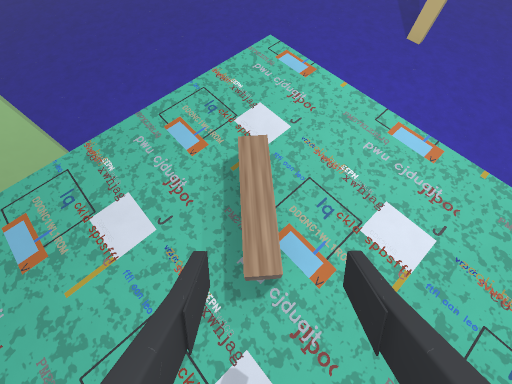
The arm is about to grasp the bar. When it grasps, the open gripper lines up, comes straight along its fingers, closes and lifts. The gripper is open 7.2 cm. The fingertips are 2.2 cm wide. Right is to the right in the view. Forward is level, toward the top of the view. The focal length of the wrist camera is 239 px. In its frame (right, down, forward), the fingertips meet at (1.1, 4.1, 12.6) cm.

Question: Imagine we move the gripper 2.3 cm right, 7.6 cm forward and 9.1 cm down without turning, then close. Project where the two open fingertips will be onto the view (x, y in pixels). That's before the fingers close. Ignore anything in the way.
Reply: (255, 204) and (326, 204)

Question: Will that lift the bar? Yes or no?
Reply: No

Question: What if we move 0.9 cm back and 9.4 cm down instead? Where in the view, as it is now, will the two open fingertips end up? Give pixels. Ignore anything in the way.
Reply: (228, 296) and (312, 296)

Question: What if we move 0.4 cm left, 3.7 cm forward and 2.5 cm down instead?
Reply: (214, 218) and (318, 218)

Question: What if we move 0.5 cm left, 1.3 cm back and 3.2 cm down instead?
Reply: (208, 298) and (323, 298)

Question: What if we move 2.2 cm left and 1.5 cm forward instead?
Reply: (171, 241) and (300, 241)
